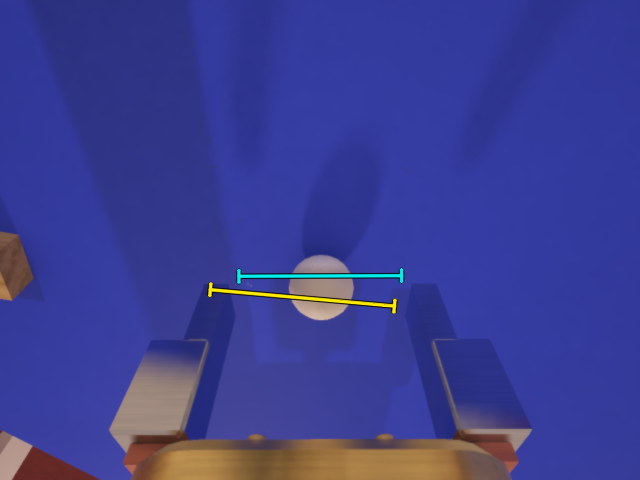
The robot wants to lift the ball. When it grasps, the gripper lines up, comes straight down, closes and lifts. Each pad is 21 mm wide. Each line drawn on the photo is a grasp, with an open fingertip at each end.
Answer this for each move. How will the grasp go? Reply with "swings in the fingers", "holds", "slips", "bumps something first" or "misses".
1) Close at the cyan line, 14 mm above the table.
holds
